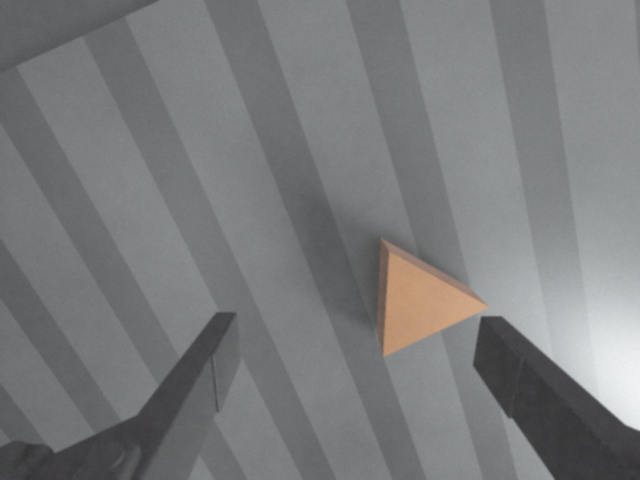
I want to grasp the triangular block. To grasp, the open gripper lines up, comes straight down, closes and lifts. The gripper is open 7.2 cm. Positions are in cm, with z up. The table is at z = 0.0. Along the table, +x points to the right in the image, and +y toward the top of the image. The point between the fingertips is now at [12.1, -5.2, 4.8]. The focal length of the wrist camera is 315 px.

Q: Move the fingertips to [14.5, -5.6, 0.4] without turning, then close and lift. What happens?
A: It's held firmly, and lifts cleanly.

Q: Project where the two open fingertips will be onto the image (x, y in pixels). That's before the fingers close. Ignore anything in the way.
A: [319, 287] and [484, 289]

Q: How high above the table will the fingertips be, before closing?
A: 0.4 cm

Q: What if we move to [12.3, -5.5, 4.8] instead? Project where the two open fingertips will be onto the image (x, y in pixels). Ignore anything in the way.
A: [246, 345] and [482, 349]

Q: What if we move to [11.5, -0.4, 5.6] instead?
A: [190, 180] and [493, 183]

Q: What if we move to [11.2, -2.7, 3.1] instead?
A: [218, 242] and [434, 244]

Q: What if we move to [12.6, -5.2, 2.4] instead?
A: [269, 300] and [460, 303]

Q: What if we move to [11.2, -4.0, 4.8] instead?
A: [204, 300] and [449, 304]
